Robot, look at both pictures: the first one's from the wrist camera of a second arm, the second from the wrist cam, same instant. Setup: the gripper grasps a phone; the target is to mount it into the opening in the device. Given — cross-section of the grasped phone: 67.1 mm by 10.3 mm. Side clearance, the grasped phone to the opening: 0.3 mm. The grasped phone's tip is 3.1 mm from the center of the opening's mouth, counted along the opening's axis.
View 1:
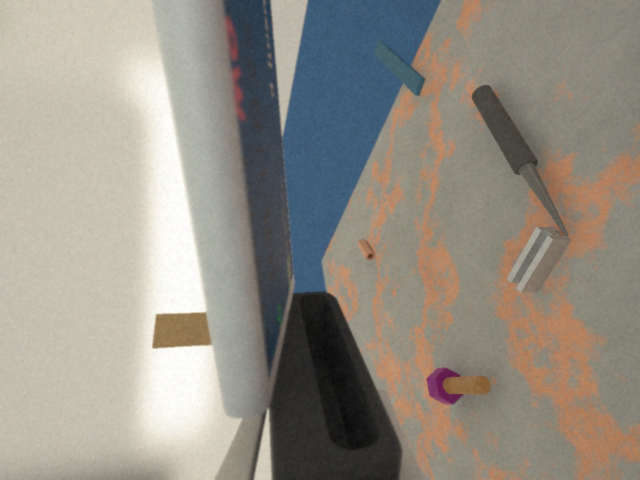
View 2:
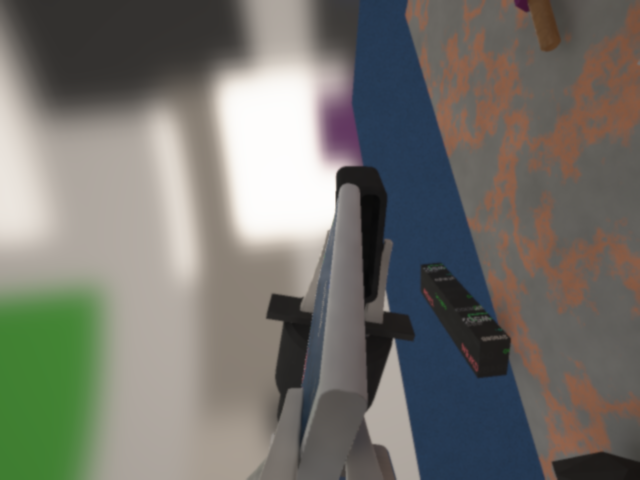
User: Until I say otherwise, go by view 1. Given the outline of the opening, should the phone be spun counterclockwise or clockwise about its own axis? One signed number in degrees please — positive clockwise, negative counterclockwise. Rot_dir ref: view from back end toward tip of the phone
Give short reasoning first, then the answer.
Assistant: Across its tip, its midline runs from [251, 329] to [285, 328]
Matched to the opening, that would run from [250, 331] to [285, 327]
So it's rolled about 11° clockwise
So: -11

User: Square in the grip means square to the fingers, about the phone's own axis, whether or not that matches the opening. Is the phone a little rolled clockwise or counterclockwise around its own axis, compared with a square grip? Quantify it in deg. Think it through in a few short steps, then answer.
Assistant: Across its tip, its midline runs from [251, 329] to [285, 328]
Square in the fingers, that would run from [250, 331] to [285, 327]
So it's rolled about 11° clockwise
So: Clockwise, 11°

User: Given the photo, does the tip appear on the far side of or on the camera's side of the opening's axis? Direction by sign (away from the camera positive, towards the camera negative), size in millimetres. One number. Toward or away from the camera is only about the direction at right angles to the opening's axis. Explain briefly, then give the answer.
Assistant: View 1: tip at [268, 329], opening at [328, 348]
View 2: tip at [337, 240], opening at [366, 250]
Let g be the gap along the axis, d the offset away from view 1's camera, and s the offset to the right in view 1
s ≈ -17.5 mm
In view 1 it looks 4.9 mm out along the axis: 0.82 g + 0.58 d + 0.06 s = 4.9
In view 2 it looks -8.1 mm out along the axis: 0.5 g - 0.82 d + 0.28 s = -8.1
Solving: g = 3.1 mm, d = 5.8 mm
So: 5.8

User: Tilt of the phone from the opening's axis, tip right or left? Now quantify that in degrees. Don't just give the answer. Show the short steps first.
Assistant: Tip at [268, 329]
50 mm back along its center line: [248, 159]
If it were straight, that would be at [261, 159]
The difference has a component of 12.4 px left
At about 3.97 px/mm, that's 12.4 / 3.97 = 3.1 mm
Its back end leans asin(3.1 / 50) = 4° that way, so its tip points right
So: Right, 4°

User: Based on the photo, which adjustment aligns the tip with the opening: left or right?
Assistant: Right
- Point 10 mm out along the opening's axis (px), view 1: [328, 318]
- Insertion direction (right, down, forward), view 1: [-0.01, 0.95, 0.32]
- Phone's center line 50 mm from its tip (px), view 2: [332, 294]
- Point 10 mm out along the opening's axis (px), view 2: [368, 259]
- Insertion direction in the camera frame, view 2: [0.02, -0.47, 0.88]
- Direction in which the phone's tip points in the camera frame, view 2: [0.08, -0.47, 0.88]
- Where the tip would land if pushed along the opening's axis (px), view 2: [337, 237]
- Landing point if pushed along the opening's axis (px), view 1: [268, 338]
